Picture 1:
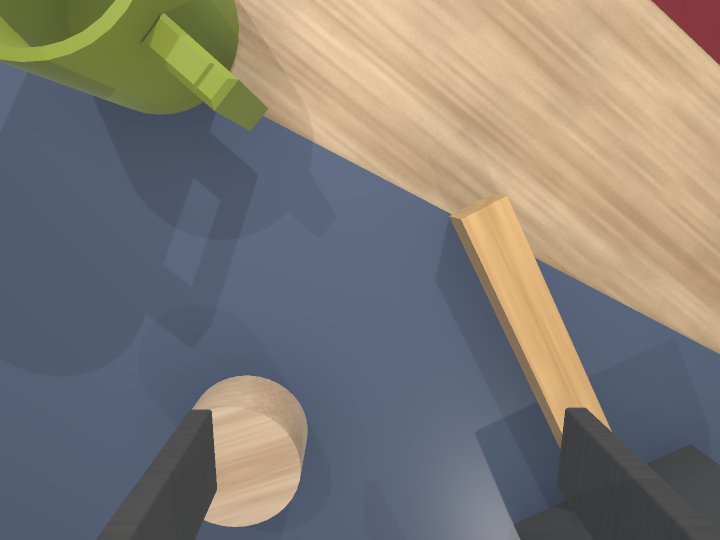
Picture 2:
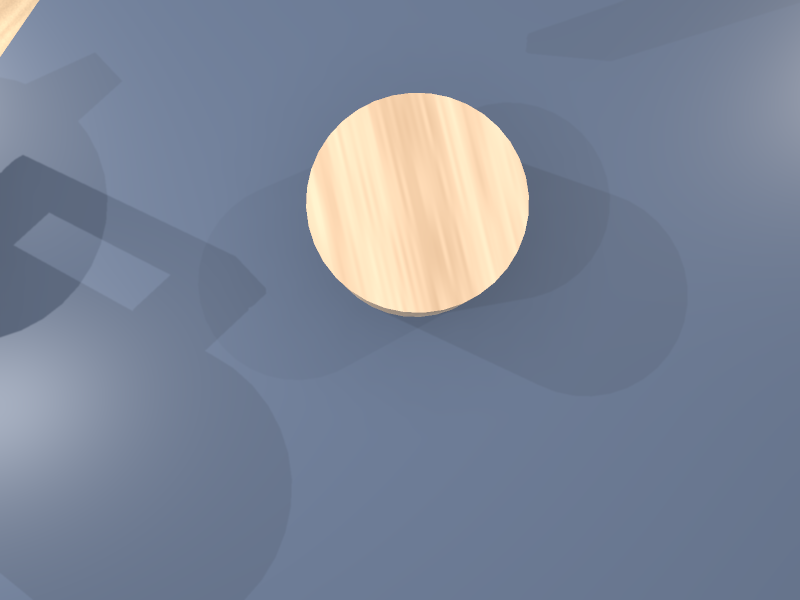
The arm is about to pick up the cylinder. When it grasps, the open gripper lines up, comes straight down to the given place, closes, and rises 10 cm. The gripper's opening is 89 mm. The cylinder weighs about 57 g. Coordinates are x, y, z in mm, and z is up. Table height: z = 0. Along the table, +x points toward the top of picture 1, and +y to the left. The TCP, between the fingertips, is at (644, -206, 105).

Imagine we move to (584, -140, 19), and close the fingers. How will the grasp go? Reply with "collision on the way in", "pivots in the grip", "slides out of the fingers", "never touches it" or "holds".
holds

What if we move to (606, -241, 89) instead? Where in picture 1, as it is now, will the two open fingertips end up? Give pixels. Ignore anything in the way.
(354, 521) and (632, 518)

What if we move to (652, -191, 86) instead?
(183, 386) and (481, 385)

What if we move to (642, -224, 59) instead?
(307, 374) and (545, 374)

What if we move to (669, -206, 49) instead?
(259, 298) and (492, 298)

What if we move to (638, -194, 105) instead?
(173, 467) and (513, 465)
